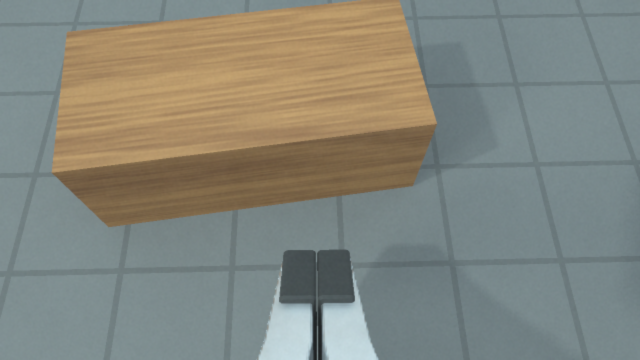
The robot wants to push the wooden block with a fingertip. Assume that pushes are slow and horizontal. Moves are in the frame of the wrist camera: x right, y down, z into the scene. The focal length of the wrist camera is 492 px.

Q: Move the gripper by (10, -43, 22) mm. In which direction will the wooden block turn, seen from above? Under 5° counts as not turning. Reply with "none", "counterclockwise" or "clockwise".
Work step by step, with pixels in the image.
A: The push goes from (316, 291) to (353, 113).
In the image, it goes mostly up.
The center of mass is at (250, 113). Projected to the push's height, it's at (247, 99).
The push's line passes right of the center of mass.
Pushing up, right of the center of mass, turns it counterclockwise.
Answer: counterclockwise
